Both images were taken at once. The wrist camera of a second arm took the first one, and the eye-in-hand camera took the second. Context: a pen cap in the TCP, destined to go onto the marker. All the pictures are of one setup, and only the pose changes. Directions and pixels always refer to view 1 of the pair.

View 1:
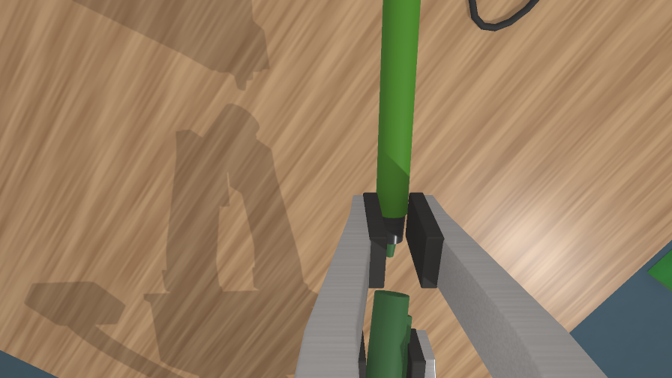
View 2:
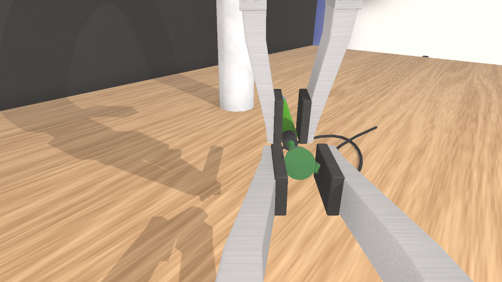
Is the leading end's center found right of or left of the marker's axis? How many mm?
2.3 mm right
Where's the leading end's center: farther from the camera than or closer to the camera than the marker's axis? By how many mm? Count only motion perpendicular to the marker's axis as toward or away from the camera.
2.2 mm closer
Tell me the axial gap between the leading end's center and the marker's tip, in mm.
20.0

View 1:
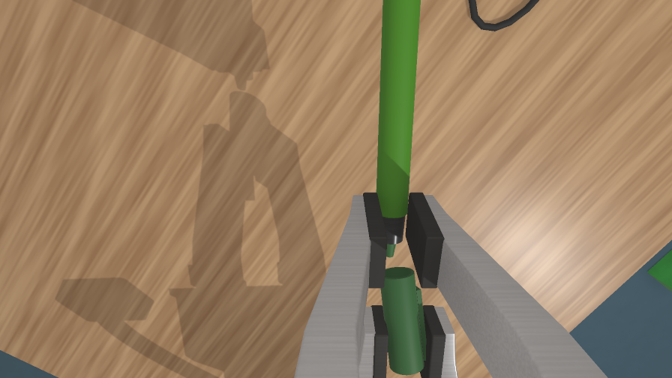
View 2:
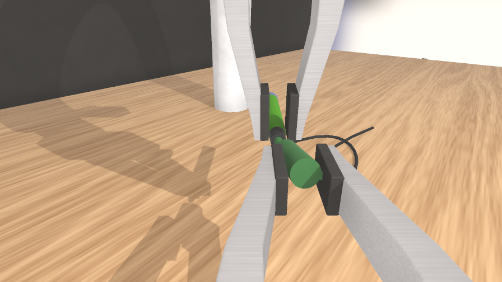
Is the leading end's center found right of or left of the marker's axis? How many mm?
4.0 mm right
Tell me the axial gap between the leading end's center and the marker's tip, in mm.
9.3

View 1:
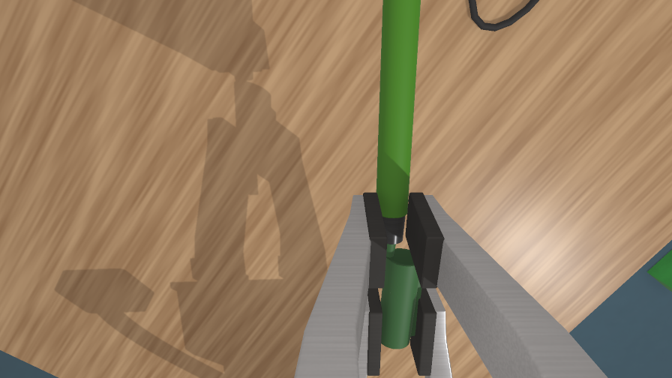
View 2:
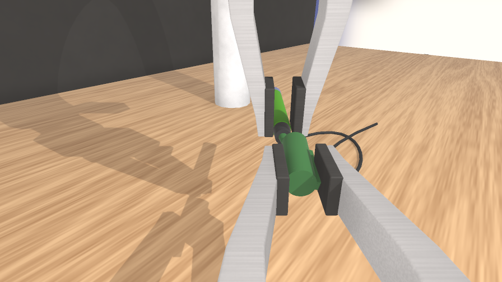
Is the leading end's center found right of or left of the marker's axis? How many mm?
7.1 mm right
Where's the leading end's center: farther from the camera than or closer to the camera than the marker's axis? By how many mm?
1.3 mm farther
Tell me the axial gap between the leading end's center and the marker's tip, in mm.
0.7

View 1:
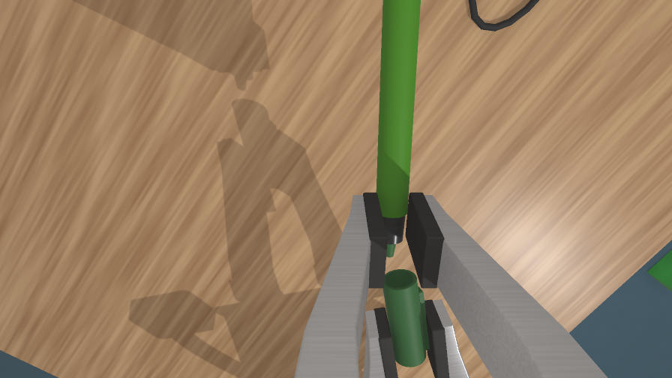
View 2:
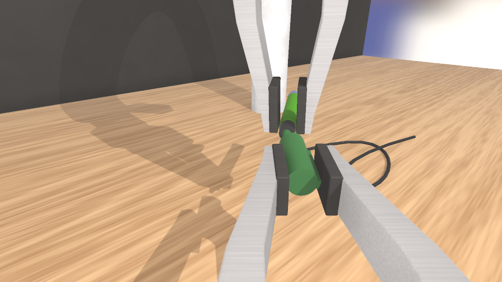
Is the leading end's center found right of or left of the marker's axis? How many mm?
5.4 mm right
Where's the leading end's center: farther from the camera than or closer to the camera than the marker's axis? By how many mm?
0.0 mm
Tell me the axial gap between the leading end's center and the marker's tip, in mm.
12.6

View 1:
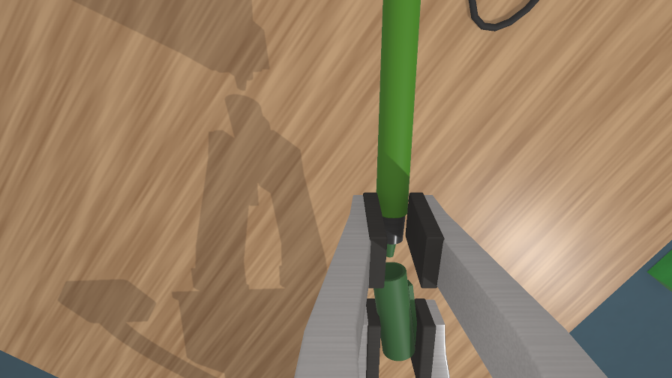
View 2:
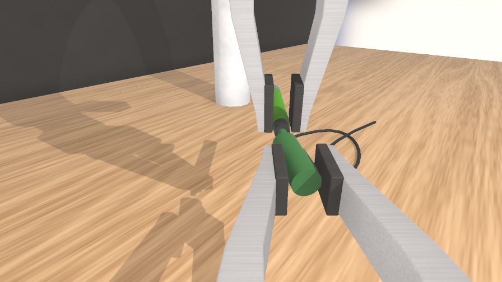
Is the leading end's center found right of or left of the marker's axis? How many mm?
0.0 mm
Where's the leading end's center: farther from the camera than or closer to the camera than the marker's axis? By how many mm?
0.4 mm farther
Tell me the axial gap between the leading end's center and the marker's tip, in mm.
8.9
